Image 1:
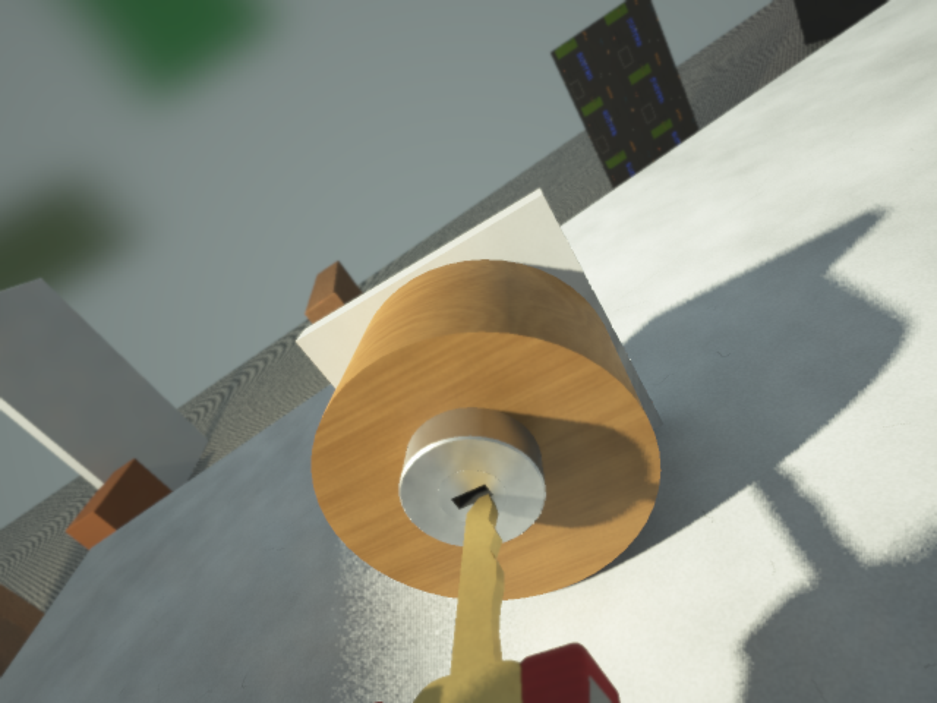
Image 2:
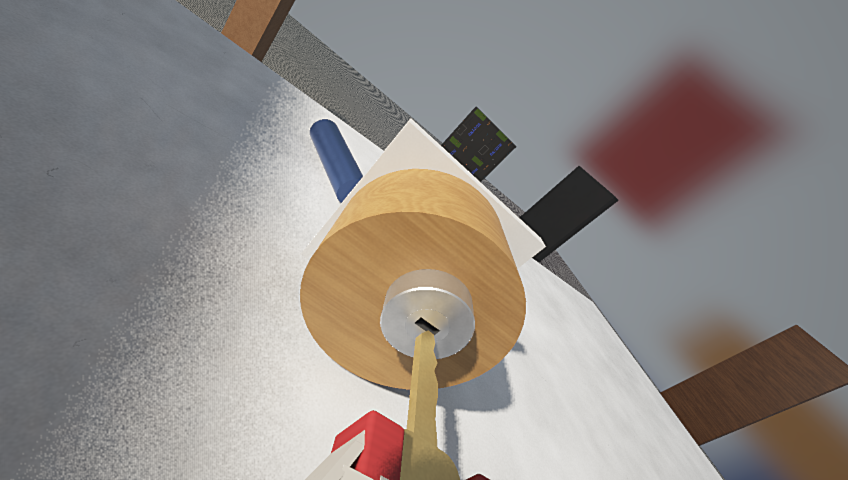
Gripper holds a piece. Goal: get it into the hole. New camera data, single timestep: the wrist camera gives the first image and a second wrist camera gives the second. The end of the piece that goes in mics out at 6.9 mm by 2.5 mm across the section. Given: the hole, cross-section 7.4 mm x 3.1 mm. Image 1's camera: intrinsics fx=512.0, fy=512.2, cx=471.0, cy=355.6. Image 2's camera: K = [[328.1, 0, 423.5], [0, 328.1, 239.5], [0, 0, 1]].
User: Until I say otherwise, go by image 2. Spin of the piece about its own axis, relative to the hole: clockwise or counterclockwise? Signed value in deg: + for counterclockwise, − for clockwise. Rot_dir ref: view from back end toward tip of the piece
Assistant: -1
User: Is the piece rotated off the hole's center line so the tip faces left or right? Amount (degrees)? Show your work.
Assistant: Tip at (427, 334)
30 mm back along its center line: (422, 435)
If it were straight, that would be at (422, 439)
The difference has a component of 0.0 px right
At about 4.81 px/mm, that's 0.0 / 4.81 = 0.0 mm
Its back end leans asin(0.0 / 30) = 0° that way
Final answer: 0 deg
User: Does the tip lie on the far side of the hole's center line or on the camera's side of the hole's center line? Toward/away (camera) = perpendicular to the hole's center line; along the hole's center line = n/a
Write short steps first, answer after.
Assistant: Image 2: tip at (427, 334), hole at (427, 326)
Image 1: tip at (487, 500), hole at (471, 496)
Let g be the gap along the axis, d the offset away from image 2's camera, and s the offset to the right in image 2
s ≈ 0.3 mm
In image 2 it looks 2.2 mm out along the axis: 0.68 g + 0.73 d = 2.2
In image 1 it looks 2.8 mm across the axis (right is positive): 0.95 d + 0.3 s = 2.8
Solving: g = 0.2 mm, d = 2.9 mm
Final answer: Far side
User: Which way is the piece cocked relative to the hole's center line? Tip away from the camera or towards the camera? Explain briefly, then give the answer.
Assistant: If it were straight, the piece would be seen about 44° from end-on
It's seen about 42° from end-on
Its back end leans 44 - 42 = 2° towards the camera, so its tip points away from the camera
Final answer: Away
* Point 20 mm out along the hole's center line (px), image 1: (467, 592)
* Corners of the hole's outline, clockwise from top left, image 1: (450, 498), (484, 483), (493, 494), (459, 509)
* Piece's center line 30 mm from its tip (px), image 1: (478, 661)
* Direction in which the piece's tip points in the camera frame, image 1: [0.07, -0.46, 0.88]
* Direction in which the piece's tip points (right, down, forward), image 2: [0.05, -0.44, 0.90]
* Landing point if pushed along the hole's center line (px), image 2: (428, 334)
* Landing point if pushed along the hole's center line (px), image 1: (487, 499)
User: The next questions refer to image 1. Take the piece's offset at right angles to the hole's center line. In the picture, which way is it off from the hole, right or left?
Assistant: right
